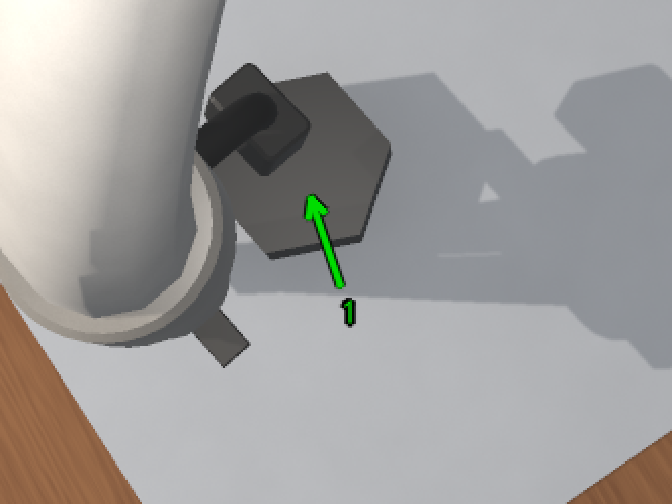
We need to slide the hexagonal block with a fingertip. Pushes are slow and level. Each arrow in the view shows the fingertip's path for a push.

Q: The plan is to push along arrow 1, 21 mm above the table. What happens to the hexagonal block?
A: It slides along with almost no turn.
